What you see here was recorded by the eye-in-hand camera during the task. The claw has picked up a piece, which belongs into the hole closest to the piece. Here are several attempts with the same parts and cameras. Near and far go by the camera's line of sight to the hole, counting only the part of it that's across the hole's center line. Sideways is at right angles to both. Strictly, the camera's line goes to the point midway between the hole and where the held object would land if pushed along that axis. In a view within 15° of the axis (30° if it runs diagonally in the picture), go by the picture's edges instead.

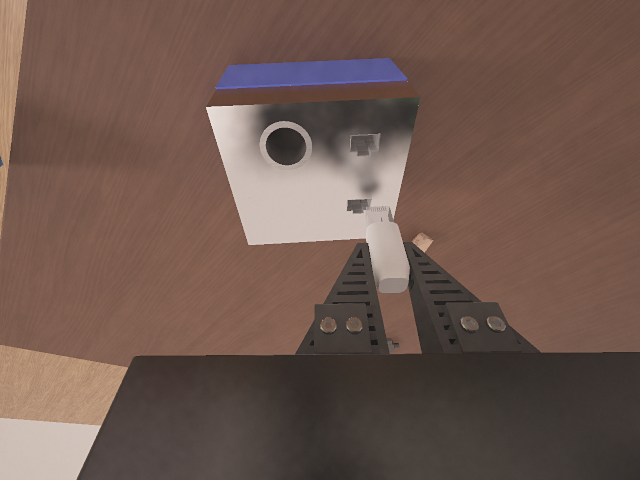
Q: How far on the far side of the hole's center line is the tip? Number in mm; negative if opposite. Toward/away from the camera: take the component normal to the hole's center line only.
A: -0.6
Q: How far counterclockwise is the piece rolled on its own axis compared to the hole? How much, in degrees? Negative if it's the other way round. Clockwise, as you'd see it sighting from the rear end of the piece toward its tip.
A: +1
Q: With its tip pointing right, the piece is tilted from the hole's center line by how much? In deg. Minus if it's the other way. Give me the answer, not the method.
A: +3
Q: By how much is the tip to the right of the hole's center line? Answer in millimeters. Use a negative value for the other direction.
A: +8.1

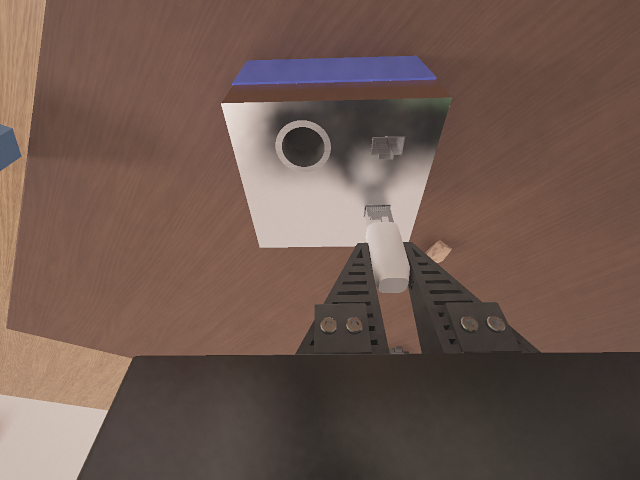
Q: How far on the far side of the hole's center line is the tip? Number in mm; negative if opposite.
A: 0.0
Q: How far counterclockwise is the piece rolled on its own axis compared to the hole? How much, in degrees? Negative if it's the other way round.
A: 0
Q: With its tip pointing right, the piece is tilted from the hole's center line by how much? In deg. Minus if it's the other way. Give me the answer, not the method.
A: 0
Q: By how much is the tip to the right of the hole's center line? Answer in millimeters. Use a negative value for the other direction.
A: 0.0

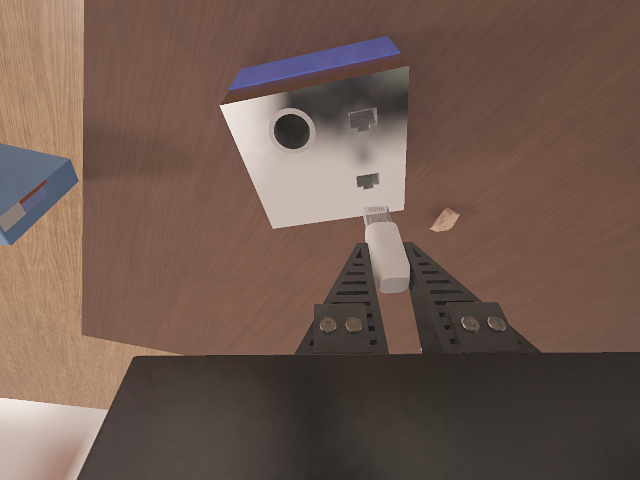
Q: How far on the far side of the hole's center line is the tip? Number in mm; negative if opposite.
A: +1.7
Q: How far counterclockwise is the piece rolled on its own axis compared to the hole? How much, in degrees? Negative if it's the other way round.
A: -7
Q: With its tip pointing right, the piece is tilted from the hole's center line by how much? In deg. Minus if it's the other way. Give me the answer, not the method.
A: -1
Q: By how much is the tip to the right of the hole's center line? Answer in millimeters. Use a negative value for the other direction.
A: +0.2

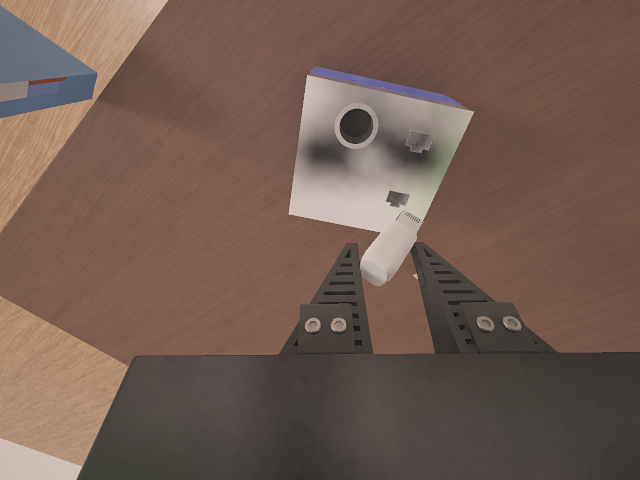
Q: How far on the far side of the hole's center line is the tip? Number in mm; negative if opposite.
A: -3.4
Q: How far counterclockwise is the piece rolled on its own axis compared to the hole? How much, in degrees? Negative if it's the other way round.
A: -7
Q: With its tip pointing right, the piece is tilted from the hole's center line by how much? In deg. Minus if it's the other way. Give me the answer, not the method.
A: +27
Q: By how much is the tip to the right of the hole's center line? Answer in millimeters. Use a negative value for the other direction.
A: +2.7

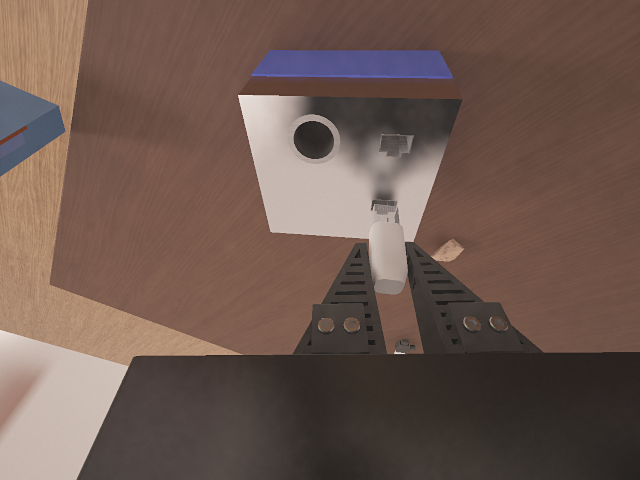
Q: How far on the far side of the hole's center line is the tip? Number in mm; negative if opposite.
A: -1.6
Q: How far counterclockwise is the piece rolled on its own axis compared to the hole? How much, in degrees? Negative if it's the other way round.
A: -4
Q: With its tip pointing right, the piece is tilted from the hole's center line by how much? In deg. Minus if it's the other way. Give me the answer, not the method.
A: 0
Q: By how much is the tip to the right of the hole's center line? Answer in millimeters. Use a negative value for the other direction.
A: +0.3
